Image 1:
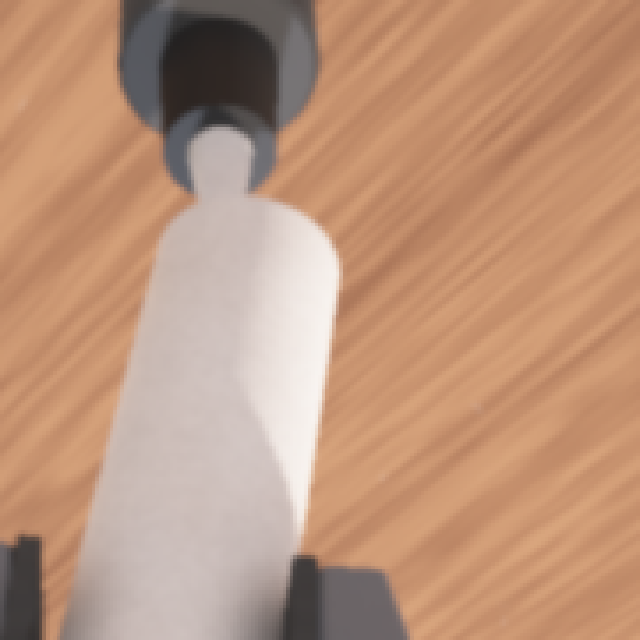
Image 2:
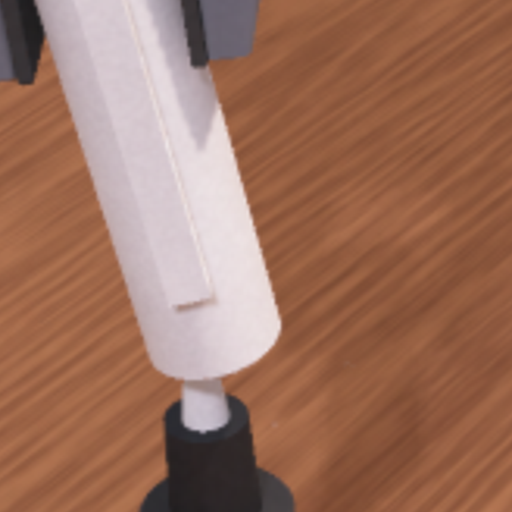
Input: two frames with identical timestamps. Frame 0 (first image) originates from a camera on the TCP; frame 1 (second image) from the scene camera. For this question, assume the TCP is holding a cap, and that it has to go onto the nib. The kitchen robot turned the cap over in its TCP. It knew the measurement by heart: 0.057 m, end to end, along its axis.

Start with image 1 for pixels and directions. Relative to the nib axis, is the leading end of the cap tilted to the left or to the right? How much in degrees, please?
8.9° right
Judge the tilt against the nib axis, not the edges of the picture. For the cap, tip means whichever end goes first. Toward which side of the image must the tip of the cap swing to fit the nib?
Left
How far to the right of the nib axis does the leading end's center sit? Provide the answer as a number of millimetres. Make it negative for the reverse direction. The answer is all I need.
2.0
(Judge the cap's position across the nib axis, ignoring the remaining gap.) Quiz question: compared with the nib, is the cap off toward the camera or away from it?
Away from it
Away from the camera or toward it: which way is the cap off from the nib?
away
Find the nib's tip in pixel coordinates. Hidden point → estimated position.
[221, 215]
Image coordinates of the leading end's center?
[247, 266]
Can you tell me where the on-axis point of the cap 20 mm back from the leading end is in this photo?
[213, 438]
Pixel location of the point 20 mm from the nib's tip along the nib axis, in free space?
[225, 379]
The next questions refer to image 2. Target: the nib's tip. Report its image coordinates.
[199, 354]
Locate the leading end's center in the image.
[215, 339]
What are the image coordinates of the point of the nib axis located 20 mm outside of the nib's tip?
[182, 202]
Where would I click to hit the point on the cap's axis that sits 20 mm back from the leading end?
[170, 190]
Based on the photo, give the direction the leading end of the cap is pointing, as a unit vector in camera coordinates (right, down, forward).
[0.26, 0.82, 0.51]
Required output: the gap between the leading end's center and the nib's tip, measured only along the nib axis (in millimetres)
3.6
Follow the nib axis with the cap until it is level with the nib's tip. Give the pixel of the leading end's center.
[217, 365]
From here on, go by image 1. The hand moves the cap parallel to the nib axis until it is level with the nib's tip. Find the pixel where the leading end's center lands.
[246, 239]
